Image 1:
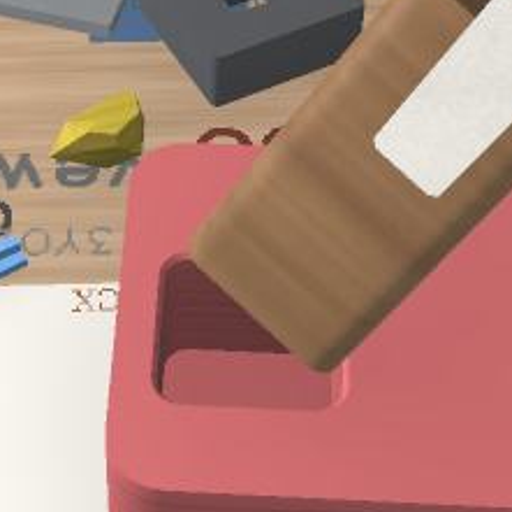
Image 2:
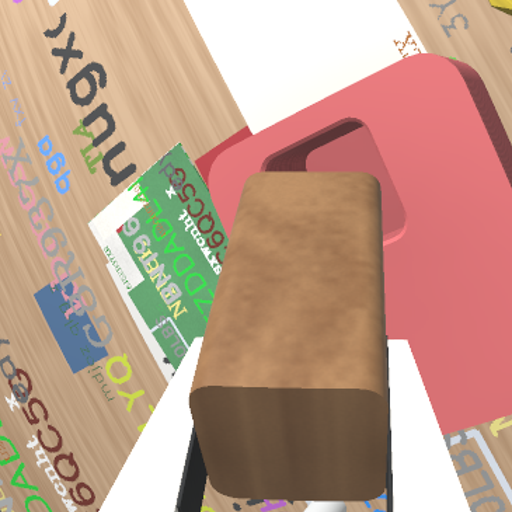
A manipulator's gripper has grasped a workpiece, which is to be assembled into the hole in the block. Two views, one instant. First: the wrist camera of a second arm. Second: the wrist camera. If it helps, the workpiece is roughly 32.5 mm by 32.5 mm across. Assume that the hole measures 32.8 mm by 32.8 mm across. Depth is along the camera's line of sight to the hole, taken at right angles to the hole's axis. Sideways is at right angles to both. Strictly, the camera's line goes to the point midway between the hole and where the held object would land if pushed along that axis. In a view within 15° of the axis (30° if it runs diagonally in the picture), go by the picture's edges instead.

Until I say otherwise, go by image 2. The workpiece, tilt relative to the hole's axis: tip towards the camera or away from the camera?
away
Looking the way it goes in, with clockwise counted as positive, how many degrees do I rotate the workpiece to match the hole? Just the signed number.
-29.2
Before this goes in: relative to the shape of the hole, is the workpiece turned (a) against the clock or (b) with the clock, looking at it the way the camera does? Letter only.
b
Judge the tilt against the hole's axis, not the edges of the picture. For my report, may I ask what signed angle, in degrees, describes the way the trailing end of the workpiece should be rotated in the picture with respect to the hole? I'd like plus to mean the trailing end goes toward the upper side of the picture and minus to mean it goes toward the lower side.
+29.6°
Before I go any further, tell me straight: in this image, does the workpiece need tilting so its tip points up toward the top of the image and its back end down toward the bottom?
No
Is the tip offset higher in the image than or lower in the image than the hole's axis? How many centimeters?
lower, 0.60 cm
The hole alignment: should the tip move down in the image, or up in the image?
up
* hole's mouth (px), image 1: [251, 328]
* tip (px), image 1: [290, 272]
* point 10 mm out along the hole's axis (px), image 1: [253, 293]
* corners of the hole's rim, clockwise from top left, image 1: [165, 254], [342, 262], [343, 408], [154, 399]
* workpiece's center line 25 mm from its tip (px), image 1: [373, 180]
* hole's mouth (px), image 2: [331, 196]
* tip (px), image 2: [313, 229]
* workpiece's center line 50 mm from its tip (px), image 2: [298, 380]
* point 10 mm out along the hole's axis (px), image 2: [316, 202]
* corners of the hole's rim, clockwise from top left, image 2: [258, 164], [359, 114], [410, 231], [305, 273]
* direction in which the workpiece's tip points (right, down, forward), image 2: [0.00, -0.53, 0.85]
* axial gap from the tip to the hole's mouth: 1.68 cm
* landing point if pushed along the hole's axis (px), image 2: [338, 218]
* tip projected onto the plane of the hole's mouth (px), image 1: [285, 332]
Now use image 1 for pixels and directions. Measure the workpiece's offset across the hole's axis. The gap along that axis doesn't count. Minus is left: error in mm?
6.0 mm
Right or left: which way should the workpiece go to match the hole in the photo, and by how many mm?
Left, 6.0 mm
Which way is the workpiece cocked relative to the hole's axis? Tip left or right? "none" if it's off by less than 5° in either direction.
left
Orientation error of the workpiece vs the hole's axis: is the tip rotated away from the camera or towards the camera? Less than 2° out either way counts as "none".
towards
